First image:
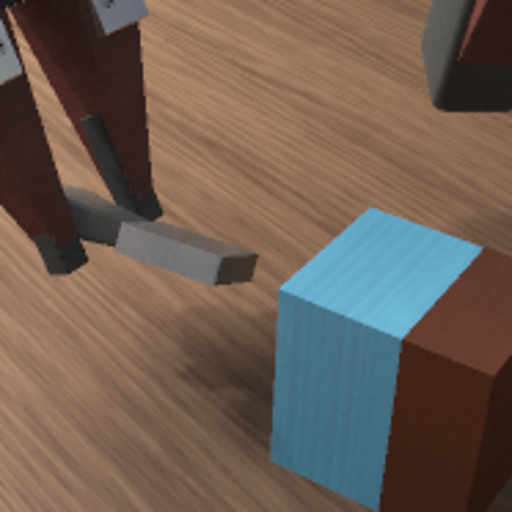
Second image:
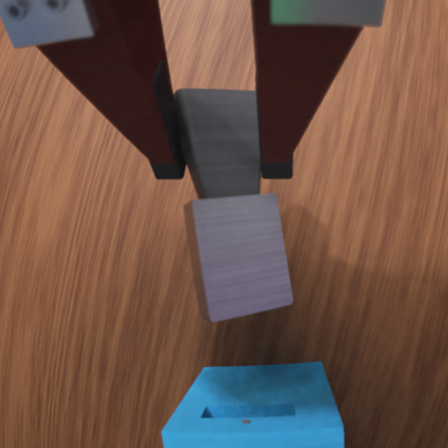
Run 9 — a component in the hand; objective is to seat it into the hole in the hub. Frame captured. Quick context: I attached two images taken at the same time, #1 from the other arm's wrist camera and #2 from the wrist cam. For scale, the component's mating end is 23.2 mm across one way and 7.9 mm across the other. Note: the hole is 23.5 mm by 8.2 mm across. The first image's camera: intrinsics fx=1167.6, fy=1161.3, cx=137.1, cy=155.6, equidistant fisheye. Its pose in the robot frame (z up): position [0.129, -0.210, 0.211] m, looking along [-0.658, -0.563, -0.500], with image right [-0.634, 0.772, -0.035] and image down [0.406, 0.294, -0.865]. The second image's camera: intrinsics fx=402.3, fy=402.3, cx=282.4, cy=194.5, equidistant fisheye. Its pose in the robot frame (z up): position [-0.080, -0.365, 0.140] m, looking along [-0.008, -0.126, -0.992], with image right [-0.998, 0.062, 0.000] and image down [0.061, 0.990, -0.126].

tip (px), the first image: [237, 269]
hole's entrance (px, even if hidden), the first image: [321, 292]
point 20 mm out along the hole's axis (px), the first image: [252, 264]
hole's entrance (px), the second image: [248, 411]
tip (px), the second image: [247, 312]
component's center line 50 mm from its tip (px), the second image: [219, 124]
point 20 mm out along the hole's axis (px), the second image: [241, 338]
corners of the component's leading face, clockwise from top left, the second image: [202, 319], [277, 302], [291, 304], [212, 322]
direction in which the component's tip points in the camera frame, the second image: [0.16, 0.98, -0.12]
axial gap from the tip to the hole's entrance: 25.7 mm
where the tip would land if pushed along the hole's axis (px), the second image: [255, 404]
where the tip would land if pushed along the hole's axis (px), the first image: [323, 305]
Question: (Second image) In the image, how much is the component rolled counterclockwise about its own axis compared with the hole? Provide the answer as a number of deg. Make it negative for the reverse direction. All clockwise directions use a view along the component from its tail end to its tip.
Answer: 30
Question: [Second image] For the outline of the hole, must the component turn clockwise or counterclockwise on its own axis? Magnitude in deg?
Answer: clockwise, 30 degrees
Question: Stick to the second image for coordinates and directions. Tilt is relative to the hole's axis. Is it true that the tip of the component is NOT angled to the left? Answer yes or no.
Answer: yes
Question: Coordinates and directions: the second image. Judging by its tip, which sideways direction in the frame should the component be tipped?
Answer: Left
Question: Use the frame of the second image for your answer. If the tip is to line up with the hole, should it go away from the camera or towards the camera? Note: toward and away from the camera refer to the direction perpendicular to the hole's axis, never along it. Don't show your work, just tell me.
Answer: towards
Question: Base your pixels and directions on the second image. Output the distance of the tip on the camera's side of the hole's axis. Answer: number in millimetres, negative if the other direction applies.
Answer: -4.7
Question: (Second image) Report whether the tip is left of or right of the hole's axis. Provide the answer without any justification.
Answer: right
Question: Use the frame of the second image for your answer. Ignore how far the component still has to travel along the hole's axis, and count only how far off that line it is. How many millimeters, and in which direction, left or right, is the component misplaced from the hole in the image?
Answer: 1.9 mm, right
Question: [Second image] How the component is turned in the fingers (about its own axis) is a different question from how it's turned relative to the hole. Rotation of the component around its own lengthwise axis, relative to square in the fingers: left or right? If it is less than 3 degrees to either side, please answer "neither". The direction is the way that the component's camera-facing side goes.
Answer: right
